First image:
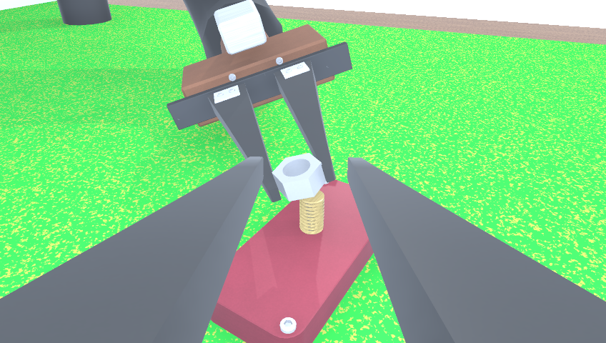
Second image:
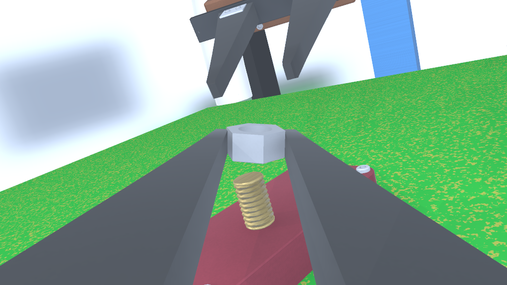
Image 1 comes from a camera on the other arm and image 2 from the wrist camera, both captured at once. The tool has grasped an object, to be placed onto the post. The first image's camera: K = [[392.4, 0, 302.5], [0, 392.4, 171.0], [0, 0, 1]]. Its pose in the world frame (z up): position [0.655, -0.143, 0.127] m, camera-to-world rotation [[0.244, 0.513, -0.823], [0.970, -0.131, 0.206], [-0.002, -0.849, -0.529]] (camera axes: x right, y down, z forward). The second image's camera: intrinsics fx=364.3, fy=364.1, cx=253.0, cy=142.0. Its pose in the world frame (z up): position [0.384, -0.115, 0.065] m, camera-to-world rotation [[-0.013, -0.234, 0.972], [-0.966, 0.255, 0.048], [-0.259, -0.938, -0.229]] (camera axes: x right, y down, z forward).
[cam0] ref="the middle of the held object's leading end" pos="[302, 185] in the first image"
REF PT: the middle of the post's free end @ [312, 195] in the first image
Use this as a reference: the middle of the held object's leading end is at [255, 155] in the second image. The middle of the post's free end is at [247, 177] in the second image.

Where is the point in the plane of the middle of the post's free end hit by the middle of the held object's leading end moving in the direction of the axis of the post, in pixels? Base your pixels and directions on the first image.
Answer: [302, 198]
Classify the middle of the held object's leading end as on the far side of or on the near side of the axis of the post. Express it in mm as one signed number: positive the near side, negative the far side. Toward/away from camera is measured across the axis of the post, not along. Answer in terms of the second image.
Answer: -1
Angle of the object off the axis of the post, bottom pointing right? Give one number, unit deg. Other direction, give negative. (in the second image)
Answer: -15
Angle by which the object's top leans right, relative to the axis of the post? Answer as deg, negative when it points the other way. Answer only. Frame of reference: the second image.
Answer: 15
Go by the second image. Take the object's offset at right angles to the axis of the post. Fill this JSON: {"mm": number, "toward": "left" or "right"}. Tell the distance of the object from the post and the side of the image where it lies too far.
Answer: {"mm": 5, "toward": "right"}
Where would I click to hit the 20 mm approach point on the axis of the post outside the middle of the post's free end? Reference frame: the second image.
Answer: [232, 126]
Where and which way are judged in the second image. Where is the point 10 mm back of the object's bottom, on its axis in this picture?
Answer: [255, 129]
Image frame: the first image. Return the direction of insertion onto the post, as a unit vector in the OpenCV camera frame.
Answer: [0.00, 0.85, 0.53]
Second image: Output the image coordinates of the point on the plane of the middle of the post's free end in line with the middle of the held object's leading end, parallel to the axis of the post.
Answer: [259, 173]
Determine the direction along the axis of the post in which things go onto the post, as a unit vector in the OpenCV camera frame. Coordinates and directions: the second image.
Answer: [0.26, 0.94, 0.23]
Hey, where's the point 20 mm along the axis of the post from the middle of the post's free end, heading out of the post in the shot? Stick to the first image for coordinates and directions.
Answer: [312, 157]
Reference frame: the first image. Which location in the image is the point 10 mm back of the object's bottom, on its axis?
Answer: [296, 167]
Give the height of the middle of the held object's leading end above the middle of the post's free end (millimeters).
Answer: 7 mm
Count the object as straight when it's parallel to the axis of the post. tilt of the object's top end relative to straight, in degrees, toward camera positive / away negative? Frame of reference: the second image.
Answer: +2°
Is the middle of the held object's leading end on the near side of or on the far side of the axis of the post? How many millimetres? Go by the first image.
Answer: near side, 3 mm
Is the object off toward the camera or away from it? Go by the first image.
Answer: toward
